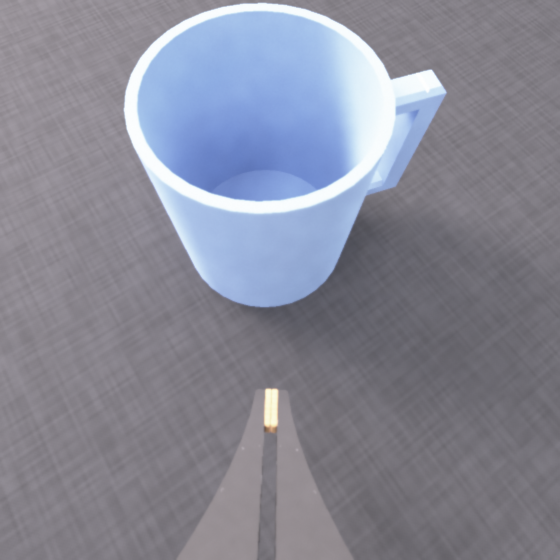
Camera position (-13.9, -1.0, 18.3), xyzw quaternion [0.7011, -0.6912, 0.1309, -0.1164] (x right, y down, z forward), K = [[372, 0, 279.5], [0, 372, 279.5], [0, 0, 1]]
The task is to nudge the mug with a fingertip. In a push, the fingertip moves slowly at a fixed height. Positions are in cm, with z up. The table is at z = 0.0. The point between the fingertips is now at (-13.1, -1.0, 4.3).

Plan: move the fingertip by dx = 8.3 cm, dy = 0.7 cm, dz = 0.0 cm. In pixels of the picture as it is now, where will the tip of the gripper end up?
(258, 196)

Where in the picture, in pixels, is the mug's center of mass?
(276, 188)

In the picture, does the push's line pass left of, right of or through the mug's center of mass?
Left of it

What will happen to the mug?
It slides, and turns clockwise by about 5° (seen from above).
